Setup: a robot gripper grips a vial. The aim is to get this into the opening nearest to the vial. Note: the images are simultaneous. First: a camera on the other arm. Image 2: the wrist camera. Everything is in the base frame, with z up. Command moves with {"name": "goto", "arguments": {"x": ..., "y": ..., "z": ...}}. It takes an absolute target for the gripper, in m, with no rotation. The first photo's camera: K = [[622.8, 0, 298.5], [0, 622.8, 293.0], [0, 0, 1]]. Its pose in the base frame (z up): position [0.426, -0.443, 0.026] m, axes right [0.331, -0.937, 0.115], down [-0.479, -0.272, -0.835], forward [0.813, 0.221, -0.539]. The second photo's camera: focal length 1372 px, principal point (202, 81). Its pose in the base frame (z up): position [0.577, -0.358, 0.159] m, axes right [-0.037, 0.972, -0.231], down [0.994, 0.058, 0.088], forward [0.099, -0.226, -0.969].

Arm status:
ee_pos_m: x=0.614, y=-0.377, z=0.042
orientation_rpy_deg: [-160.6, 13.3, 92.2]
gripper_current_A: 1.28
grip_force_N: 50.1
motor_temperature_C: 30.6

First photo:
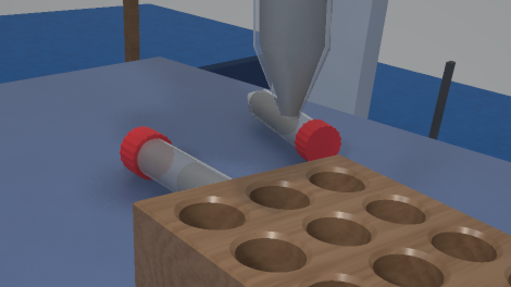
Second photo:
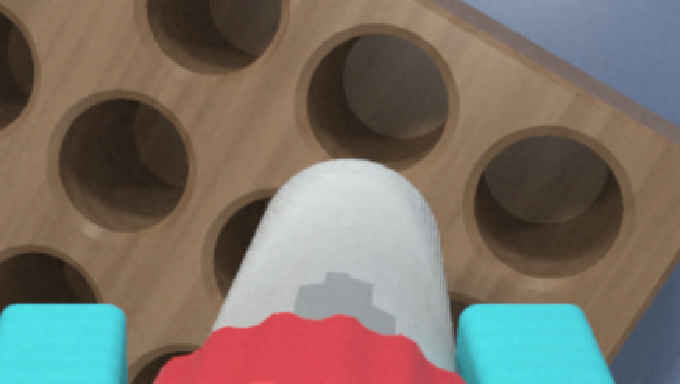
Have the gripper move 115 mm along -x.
{"name": "goto", "arguments": {"x": 0.499, "y": -0.377, "z": 0.042}}
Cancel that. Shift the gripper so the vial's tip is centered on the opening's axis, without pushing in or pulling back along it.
{"name": "goto", "arguments": {"x": 0.603, "y": -0.379, "z": 0.042}}
